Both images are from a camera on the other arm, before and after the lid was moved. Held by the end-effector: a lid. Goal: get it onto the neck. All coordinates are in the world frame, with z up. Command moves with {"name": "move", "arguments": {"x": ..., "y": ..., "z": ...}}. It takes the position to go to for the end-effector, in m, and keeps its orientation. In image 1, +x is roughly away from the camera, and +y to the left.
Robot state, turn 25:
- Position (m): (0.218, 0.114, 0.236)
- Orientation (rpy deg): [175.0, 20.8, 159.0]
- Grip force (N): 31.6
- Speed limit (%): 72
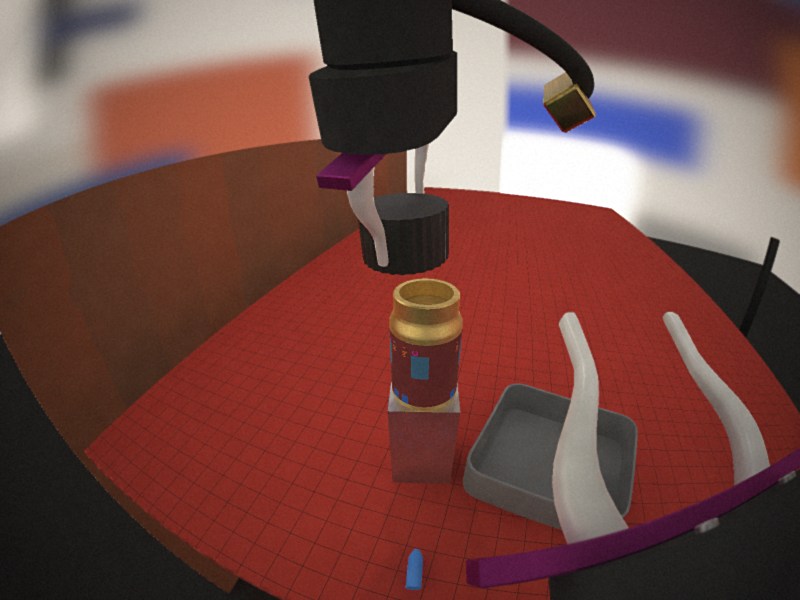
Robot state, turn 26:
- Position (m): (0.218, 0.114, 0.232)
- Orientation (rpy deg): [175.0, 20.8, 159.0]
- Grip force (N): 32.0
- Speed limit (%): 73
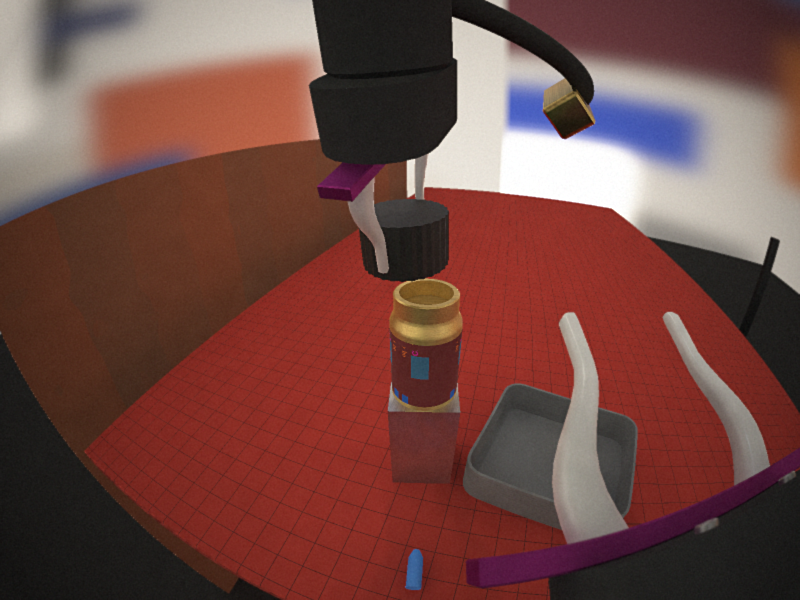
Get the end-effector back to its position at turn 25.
{"name": "move", "arguments": {"x": 0.218, "y": 0.114, "z": 0.236}}
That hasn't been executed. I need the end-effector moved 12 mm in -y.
{"name": "move", "arguments": {"x": 0.218, "y": 0.102, "z": 0.232}}
